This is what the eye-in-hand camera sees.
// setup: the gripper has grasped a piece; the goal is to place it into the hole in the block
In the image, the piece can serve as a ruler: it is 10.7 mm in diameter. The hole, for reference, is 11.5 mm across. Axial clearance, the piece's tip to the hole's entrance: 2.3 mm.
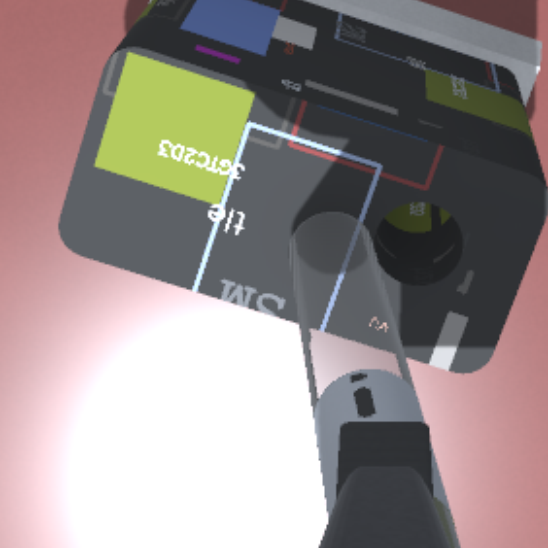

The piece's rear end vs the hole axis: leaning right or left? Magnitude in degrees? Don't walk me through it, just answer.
8 deg right
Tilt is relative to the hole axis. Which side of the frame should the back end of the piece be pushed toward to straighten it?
Left
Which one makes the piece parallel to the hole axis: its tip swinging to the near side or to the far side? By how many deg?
1 deg to the far side
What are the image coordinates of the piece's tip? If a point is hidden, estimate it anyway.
x=330, y=248
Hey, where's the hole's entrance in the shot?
x=418, y=244
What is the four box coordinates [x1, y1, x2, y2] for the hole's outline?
[374, 202, 463, 285]
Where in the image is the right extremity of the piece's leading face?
x=367, y=247
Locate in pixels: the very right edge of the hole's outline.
x=463, y=246
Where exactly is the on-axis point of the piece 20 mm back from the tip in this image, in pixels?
x=345, y=317
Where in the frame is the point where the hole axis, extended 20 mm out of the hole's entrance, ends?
x=420, y=308
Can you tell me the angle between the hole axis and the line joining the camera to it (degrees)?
22
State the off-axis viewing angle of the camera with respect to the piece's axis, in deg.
24
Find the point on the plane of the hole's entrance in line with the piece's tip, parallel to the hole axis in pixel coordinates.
x=331, y=241
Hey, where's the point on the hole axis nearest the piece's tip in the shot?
x=418, y=251
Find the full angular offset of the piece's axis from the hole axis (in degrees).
8
